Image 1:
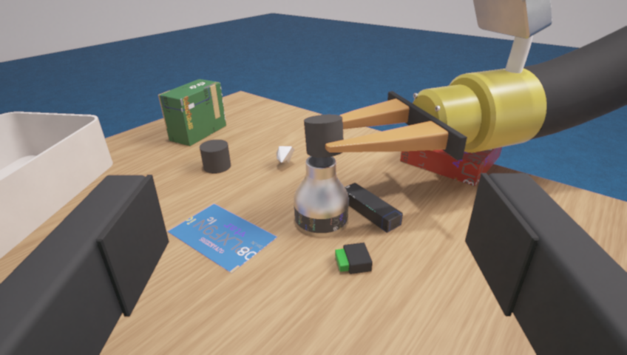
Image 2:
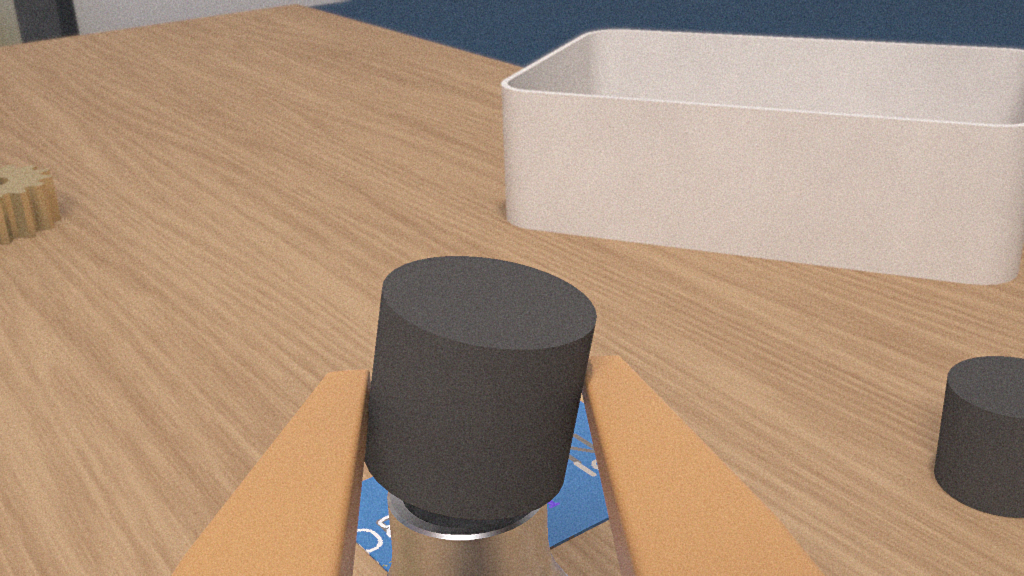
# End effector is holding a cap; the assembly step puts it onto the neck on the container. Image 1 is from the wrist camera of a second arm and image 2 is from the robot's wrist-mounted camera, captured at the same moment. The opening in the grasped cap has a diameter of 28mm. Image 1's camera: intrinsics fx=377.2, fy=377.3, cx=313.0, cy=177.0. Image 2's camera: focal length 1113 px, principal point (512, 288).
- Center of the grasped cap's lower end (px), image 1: (325, 151)
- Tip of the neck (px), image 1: (320, 160)
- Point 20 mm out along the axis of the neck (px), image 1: (320, 139)
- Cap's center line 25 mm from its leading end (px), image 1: (323, 122)
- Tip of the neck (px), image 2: (466, 488)
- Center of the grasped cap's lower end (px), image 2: (464, 460)
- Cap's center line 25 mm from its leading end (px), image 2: (487, 318)
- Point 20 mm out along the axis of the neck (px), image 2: (460, 381)
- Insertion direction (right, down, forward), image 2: [0.04, 0.91, 0.41]
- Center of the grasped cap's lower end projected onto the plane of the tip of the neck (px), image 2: (467, 502)
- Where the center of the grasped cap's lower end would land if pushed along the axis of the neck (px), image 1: (325, 159)
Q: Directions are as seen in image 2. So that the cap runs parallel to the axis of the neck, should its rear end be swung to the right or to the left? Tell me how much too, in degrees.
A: Left, 11°
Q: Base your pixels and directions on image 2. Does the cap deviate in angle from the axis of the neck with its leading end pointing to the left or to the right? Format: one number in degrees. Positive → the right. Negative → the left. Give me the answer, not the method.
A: -11
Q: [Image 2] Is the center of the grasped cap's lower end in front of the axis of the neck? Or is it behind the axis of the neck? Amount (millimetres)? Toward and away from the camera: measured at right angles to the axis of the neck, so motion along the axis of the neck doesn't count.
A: In front, 4.0 mm
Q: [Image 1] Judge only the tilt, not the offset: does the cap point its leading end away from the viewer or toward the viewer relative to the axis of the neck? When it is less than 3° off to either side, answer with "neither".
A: Toward
